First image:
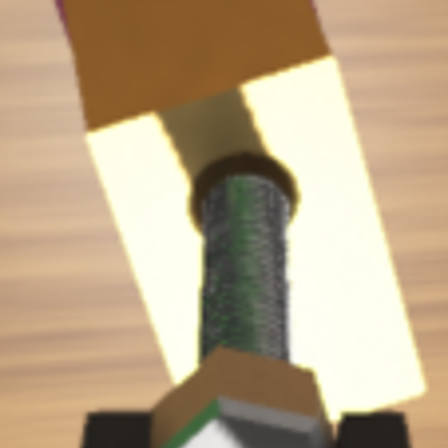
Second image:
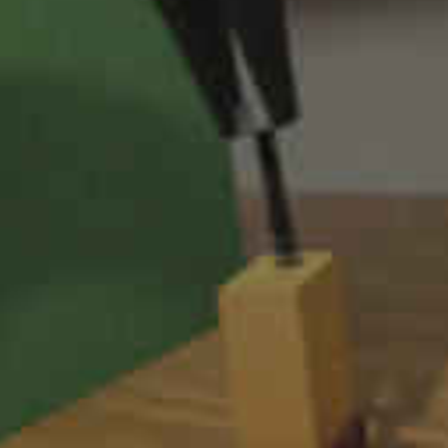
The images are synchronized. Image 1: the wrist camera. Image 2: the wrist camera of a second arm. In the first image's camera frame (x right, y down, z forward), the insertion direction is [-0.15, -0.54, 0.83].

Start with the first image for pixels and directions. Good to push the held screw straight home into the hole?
No. Tilt the held screw's back end 7° to the right and 7° away from the viewer, pivoting on its tip. Then push it straight in.
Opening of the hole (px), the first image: [243, 201]
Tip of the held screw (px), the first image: [245, 213]
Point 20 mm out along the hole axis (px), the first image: [279, 324]
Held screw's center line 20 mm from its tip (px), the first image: [245, 320]
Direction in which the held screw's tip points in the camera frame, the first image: [0.00, -0.47, 0.88]
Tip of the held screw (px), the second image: [287, 256]
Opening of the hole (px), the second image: [288, 263]
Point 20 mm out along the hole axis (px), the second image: [280, 194]
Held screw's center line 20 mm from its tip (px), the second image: [274, 187]
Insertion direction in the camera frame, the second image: [0.10, 0.95, 0.30]
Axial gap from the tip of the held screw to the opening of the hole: 2.0 mm
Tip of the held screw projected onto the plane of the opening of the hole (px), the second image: [288, 263]
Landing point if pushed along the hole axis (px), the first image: [242, 201]
